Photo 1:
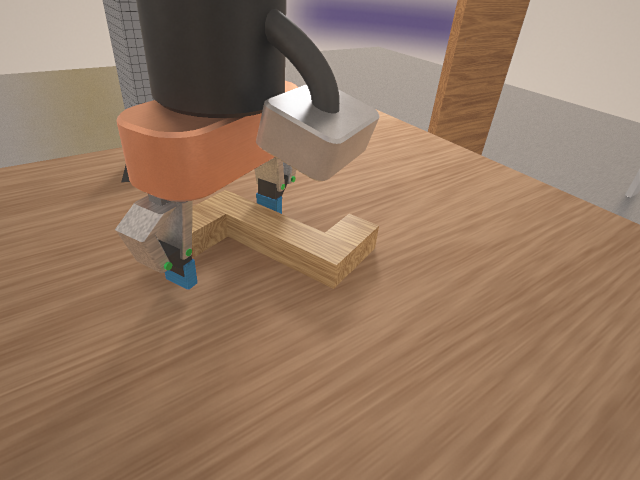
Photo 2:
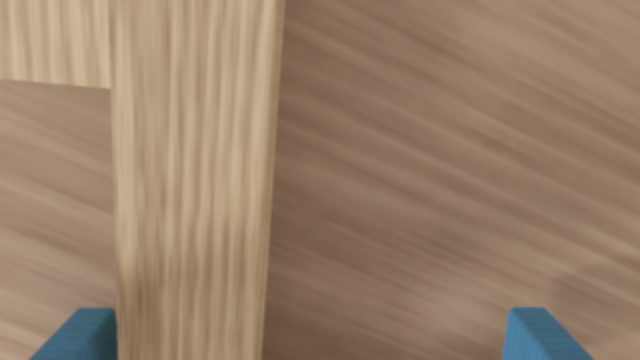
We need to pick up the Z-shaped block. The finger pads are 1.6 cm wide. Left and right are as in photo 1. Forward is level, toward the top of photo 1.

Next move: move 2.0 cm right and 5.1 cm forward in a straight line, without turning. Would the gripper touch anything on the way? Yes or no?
Yes
